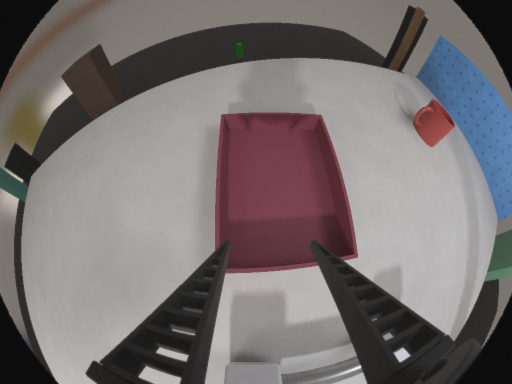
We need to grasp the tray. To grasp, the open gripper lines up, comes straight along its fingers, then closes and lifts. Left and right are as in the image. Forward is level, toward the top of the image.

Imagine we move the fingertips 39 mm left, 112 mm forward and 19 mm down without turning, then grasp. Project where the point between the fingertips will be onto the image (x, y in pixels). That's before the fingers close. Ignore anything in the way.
(223, 119)

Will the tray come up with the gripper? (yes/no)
no

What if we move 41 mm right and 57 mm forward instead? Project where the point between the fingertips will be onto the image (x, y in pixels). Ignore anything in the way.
(325, 159)

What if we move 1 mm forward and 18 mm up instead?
(275, 240)

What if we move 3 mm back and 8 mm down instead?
(270, 251)

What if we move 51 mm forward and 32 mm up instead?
(274, 130)

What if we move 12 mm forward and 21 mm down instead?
(267, 230)

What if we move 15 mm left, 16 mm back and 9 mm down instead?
(244, 272)

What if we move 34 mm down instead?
(266, 248)

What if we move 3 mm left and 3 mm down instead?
(265, 245)
